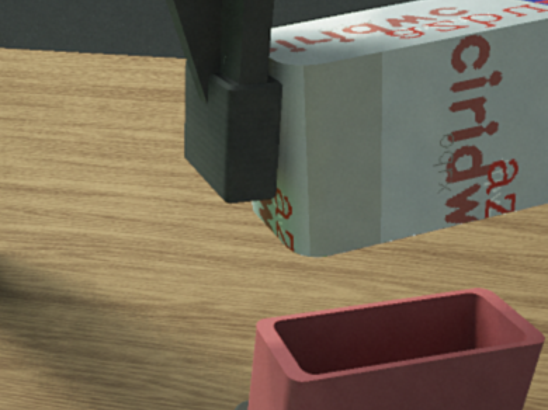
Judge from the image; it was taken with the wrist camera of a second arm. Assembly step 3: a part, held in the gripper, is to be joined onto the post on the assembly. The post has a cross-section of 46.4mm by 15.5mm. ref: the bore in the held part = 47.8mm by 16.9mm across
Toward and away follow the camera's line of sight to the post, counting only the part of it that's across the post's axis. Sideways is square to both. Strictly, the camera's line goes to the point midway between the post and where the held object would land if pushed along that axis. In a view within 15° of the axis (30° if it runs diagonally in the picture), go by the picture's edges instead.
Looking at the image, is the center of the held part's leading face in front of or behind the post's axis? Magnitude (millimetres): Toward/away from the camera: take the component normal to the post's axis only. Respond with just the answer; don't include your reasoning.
In front, 0.2 mm
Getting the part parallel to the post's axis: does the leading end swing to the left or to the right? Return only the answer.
Left
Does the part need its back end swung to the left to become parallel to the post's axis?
No
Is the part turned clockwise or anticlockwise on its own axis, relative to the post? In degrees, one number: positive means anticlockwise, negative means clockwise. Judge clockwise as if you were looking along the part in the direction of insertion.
0.0
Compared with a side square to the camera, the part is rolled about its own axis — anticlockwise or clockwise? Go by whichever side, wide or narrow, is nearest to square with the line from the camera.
Anticlockwise
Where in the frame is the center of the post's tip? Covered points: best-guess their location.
(398, 330)
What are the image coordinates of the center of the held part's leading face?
(424, 194)
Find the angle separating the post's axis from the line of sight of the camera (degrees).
53.7 degrees
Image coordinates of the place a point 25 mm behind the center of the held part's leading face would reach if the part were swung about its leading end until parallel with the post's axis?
(456, 37)
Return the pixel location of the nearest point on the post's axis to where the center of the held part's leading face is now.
(426, 194)
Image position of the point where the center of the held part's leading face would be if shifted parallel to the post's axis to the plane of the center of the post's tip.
(396, 330)
